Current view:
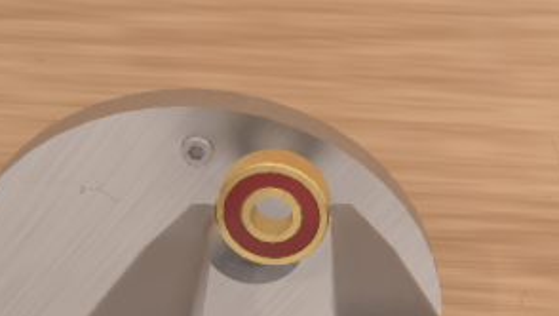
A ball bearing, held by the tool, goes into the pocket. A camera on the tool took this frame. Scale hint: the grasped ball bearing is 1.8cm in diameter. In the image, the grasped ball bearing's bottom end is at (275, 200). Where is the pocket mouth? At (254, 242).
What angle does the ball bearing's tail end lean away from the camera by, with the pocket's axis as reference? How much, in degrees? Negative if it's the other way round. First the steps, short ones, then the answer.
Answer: If it were straight, the ball bearing would be seen about 32° from end-on
It's seen about 27° from end-on
Its tail end leans 32 - 27 = 5° nearer to the camera, so its leading end points further from the camera
Final answer: -5

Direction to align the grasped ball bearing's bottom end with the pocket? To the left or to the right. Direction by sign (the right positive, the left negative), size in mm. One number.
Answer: -3.0

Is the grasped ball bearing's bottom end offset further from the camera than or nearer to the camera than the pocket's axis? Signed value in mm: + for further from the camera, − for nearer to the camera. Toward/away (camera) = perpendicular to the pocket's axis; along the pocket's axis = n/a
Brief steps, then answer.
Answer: Leading end at (275, 200), pocket at (254, 242)
Gap along the axis ≈ 9.8 mm
Pushed straight in, it lands at (277, 170)
Its miss has a component of 74.0 px nearer to the camera
Scale that way ≈ 4.87 px/mm
Offset = 74.0 / 4.87 = 15.2 mm
Final answer: -15.2
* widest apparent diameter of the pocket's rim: 103 px
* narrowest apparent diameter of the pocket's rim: 84 px
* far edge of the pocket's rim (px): (251, 284)
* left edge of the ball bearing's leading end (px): (220, 194)
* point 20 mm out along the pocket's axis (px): (248, 312)
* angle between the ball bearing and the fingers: 6 degrees
